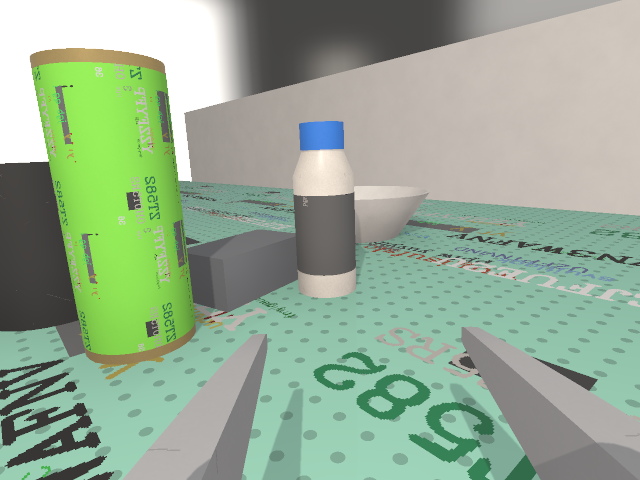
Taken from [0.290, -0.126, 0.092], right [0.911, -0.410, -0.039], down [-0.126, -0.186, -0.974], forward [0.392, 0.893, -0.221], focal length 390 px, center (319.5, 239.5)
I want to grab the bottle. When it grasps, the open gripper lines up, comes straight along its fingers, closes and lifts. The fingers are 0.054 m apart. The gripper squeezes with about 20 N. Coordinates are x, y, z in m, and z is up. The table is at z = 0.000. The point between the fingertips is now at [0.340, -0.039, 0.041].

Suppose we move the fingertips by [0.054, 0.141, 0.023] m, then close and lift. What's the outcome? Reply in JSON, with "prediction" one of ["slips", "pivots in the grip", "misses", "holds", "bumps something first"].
{"prediction": "holds"}

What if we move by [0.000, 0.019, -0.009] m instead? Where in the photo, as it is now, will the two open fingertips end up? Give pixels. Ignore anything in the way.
[252, 341] and [417, 335]

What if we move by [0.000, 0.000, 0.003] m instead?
[266, 329] and [461, 322]

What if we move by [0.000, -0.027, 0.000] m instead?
[302, 391] and [552, 383]

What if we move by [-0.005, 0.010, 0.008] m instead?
[239, 304] and [424, 297]

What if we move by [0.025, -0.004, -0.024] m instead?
[352, 397] and [528, 391]

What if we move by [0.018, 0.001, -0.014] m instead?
[324, 367] and [500, 361]
